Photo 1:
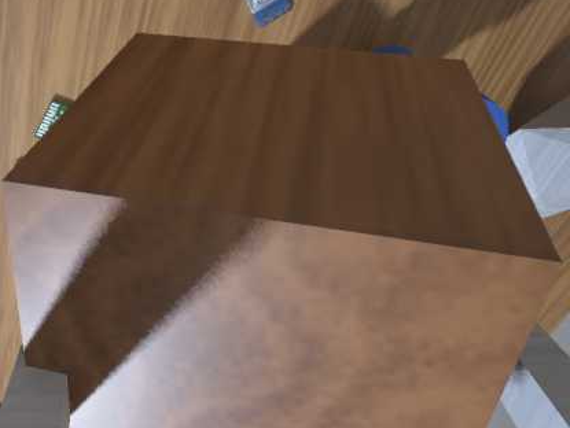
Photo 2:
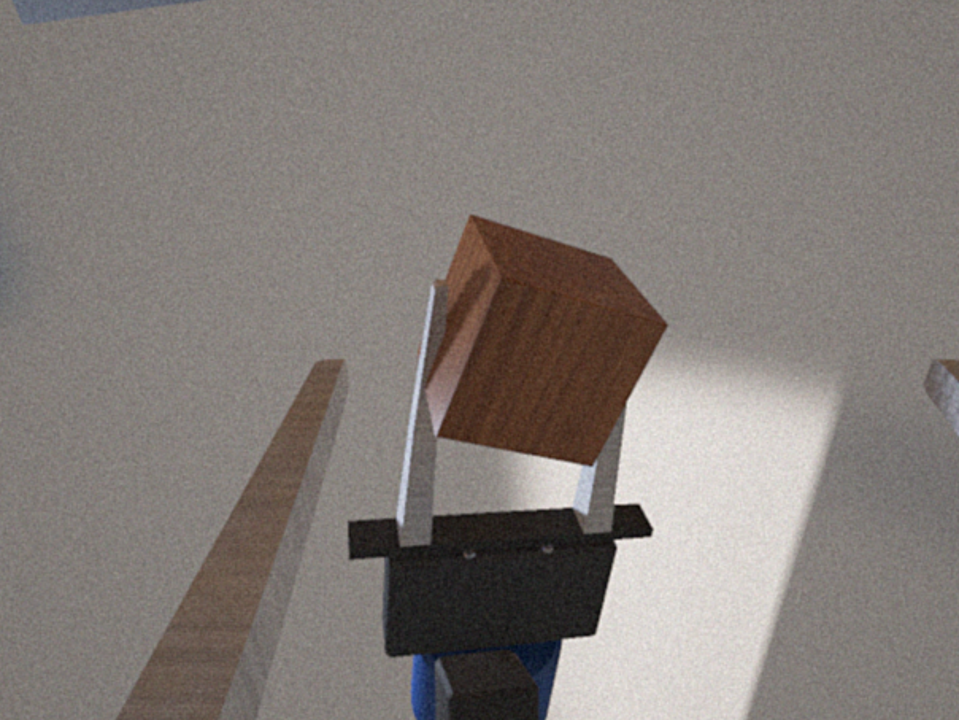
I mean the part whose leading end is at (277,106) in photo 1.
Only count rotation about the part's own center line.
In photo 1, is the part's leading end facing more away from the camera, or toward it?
toward
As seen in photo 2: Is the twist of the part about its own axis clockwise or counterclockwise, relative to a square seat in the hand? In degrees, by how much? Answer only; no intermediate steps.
clockwise, 16°
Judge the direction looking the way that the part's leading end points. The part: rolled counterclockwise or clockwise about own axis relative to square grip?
counterclockwise
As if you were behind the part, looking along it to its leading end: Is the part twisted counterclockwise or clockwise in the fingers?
counterclockwise
